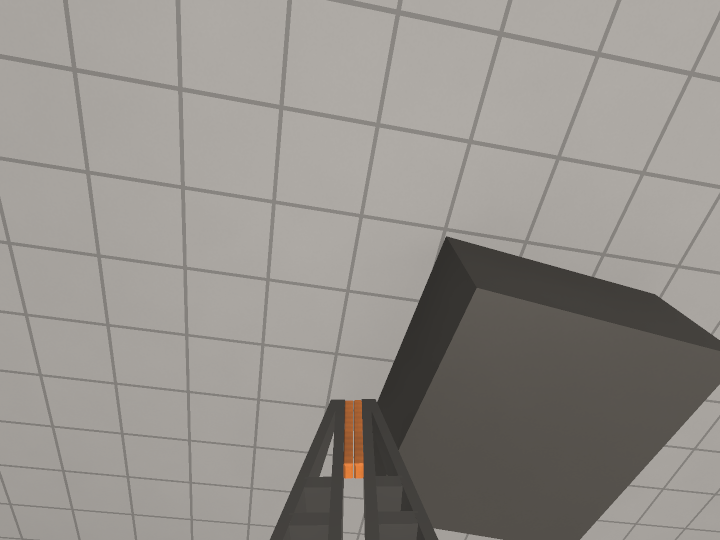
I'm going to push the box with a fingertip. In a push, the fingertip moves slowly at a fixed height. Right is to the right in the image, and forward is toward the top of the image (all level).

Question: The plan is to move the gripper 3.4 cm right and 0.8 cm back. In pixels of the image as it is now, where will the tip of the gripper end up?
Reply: (461, 423)

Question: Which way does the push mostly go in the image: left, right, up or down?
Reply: right

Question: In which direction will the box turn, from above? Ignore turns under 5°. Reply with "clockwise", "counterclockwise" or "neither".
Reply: neither

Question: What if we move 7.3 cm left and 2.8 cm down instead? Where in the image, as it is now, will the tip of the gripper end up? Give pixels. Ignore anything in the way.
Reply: (154, 352)
